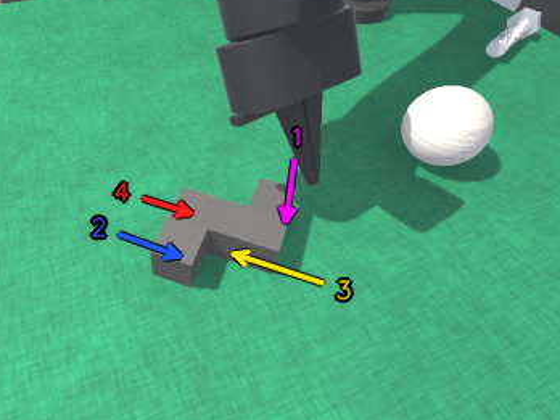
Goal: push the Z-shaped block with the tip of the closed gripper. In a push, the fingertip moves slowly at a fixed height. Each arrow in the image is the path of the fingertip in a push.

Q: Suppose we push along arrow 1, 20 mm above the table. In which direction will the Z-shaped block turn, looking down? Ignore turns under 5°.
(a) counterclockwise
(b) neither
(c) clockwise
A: c
